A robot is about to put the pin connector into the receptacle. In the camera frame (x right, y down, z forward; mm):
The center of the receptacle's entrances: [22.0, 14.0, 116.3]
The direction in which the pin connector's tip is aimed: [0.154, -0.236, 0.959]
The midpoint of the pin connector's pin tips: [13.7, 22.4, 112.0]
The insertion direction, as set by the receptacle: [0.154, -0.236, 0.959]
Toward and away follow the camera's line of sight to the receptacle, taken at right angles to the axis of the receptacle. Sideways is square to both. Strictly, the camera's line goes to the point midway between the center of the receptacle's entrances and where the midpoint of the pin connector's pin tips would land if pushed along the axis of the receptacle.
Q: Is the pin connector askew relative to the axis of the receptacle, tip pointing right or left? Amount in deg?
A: 0.0 degrees

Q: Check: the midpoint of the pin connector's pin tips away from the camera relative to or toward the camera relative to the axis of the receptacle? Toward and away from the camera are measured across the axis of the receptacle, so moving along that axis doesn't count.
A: Away

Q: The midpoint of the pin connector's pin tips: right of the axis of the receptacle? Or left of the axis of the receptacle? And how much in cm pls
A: Left, 0.74 cm
